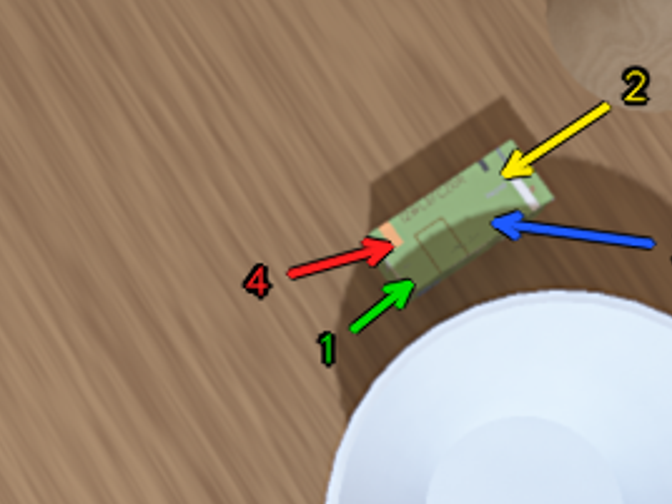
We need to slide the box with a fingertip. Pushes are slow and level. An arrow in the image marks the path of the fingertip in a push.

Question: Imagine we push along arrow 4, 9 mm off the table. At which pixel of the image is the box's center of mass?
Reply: [456, 225]

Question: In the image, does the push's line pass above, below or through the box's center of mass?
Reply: Through it

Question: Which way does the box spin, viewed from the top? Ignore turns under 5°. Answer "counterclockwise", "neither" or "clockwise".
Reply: neither
